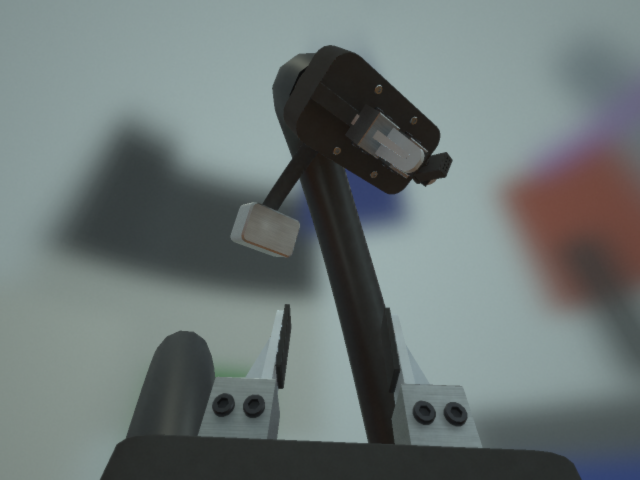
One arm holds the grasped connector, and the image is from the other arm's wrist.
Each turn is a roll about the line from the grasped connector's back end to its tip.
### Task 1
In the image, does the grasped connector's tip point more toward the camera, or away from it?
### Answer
Toward
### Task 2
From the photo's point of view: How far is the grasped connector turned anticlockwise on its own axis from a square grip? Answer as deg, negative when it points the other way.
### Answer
-14.0
